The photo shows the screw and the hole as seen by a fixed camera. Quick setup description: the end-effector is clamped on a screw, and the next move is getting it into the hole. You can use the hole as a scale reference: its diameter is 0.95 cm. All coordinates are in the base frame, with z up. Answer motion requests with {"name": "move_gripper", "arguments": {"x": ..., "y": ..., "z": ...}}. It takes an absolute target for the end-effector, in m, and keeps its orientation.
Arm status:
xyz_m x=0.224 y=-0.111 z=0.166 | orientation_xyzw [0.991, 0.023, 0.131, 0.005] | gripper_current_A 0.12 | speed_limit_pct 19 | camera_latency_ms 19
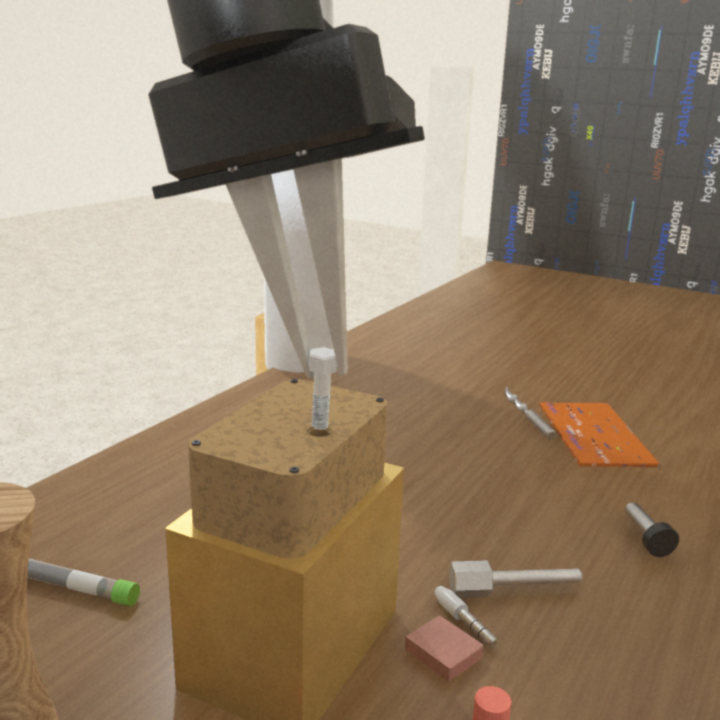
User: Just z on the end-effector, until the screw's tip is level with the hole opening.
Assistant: {"name": "move_gripper", "arguments": {"x": 0.224, "y": -0.111, "z": 0.164}}
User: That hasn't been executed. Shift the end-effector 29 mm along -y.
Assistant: {"name": "move_gripper", "arguments": {"x": 0.224, "y": -0.140, "z": 0.166}}
